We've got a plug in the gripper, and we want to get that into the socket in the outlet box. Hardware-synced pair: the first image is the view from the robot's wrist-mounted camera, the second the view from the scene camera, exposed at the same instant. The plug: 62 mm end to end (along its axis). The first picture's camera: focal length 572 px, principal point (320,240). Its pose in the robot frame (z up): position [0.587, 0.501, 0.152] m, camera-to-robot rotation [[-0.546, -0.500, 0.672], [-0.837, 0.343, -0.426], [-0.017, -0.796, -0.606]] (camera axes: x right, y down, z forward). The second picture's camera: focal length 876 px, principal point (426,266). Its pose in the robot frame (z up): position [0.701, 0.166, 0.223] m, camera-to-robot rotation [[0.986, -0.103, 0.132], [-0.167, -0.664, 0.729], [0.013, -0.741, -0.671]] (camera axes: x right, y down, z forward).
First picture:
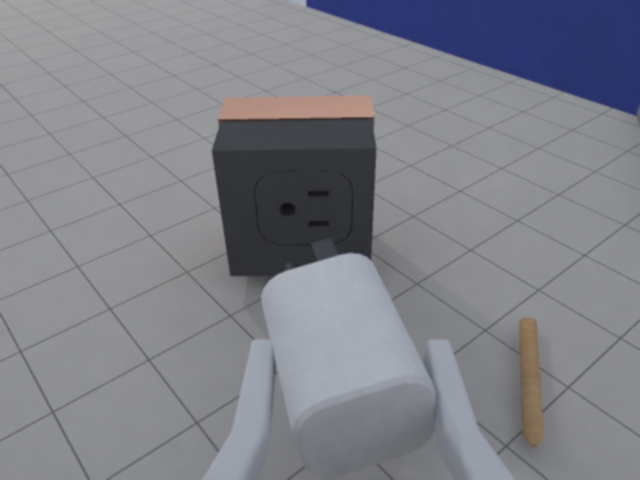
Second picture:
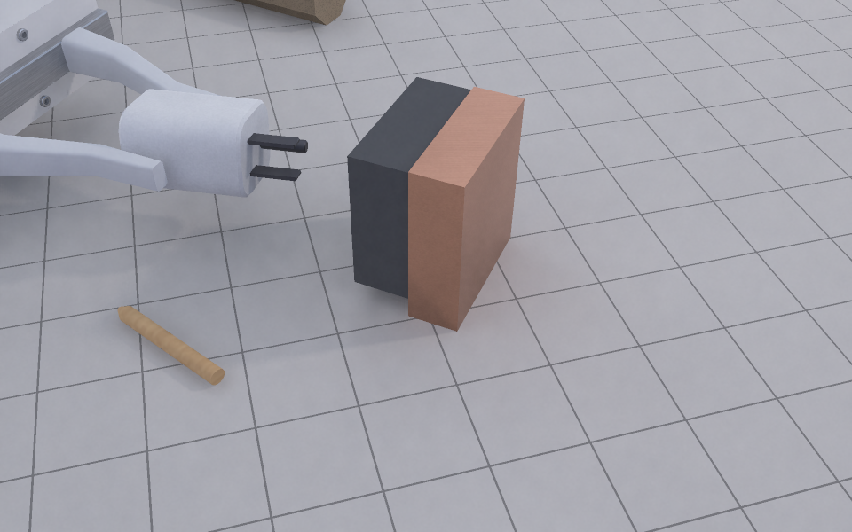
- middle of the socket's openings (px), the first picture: (304,209)
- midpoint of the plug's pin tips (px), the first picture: (308,261)
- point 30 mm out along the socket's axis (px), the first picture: (302,264)
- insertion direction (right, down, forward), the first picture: [0.00, -0.61, 0.80]
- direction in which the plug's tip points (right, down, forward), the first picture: [-0.24, -0.59, 0.77]
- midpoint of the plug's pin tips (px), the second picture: (302,153)
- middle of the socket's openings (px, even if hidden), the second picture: (382,175)
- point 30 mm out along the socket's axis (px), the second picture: (307,155)
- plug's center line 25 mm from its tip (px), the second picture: (235,146)
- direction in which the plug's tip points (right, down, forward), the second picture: [0.99, 0.12, -0.12]
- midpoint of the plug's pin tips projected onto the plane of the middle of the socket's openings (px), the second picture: (379,174)
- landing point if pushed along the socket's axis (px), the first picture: (309,205)
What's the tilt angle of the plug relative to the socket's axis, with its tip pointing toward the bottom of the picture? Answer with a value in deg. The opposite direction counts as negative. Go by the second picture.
-9
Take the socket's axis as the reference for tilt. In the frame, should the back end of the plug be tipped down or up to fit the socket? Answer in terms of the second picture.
up
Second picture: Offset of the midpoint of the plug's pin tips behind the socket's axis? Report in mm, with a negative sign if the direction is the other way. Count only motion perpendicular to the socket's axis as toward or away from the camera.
-2.7
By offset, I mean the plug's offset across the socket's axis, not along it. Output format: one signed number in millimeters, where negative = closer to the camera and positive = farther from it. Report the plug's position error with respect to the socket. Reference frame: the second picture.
-2.7
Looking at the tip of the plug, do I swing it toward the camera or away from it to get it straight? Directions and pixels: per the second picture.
Toward
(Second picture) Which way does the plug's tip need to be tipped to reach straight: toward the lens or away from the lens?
Toward the lens, by 10°.
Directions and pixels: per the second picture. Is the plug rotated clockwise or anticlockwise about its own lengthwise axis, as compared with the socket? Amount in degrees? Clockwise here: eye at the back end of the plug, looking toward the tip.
anticlockwise, 9 degrees
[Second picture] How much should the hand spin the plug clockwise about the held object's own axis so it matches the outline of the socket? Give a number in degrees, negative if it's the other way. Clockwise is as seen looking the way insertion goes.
9
